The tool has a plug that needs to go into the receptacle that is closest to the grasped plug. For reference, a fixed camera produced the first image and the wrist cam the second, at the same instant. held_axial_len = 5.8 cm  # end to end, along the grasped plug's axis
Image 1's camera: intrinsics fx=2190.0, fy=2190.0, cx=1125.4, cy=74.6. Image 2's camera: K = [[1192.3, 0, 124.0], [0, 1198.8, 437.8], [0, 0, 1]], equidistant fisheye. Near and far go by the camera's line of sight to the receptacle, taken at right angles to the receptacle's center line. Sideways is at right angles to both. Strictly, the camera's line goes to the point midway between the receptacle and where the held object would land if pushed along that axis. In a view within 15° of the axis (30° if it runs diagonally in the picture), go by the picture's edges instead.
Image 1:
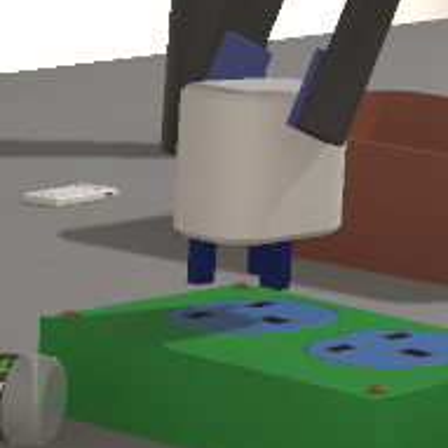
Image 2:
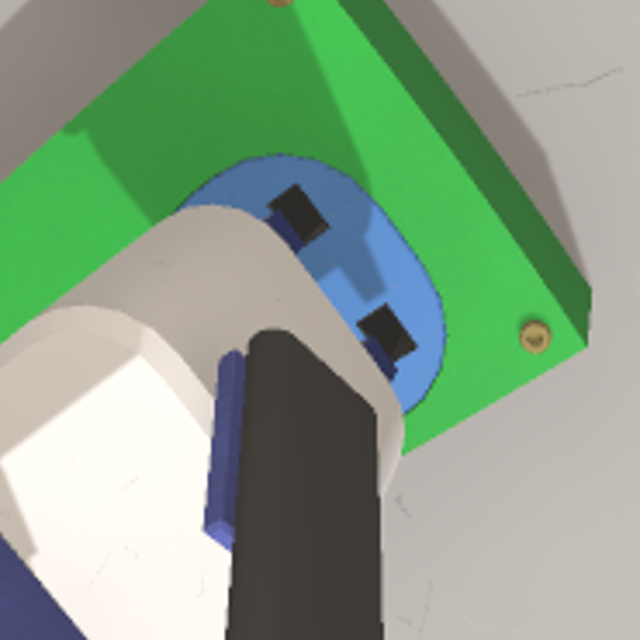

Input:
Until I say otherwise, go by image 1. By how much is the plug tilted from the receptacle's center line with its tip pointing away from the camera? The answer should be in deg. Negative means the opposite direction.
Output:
0

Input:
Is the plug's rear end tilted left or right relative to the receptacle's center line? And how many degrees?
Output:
0°

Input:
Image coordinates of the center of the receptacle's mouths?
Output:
(253,315)

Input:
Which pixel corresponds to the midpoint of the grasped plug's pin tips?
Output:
(255,283)

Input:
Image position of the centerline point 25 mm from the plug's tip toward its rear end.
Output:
(260,198)

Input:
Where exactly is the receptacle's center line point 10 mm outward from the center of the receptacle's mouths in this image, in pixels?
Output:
(255,281)

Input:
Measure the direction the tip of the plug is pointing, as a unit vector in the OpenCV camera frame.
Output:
[-0.10, 0.99, 0.09]

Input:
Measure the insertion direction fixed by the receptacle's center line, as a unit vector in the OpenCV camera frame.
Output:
[-0.09, 0.99, 0.09]

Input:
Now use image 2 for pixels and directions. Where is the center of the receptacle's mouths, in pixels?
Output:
(295,308)

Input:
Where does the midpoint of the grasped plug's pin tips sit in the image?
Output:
(278,329)

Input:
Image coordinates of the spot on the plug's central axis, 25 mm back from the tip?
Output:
(225,398)

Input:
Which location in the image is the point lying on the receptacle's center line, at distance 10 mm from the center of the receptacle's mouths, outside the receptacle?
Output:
(277,331)

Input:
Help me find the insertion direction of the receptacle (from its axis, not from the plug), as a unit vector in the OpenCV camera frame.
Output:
[0.38, -0.42, 0.82]

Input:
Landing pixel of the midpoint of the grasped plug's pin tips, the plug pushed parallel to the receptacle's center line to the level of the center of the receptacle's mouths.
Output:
(295,309)

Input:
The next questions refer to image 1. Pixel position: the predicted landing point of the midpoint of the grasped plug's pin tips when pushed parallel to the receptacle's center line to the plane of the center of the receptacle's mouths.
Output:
(253,315)
